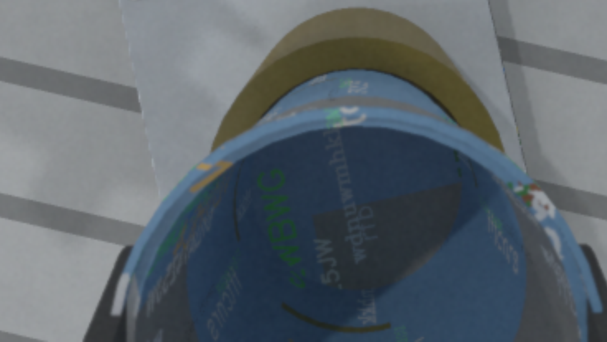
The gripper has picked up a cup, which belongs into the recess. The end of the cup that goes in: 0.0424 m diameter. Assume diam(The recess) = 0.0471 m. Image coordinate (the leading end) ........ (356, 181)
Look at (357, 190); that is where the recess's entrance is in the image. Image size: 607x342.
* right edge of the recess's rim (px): (479, 191)
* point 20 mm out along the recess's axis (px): (357, 228)
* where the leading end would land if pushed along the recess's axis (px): (356, 179)
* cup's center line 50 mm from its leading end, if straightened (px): (355, 297)

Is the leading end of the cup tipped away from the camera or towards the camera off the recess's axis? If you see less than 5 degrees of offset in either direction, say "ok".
ok

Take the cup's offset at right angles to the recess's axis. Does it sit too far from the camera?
No.
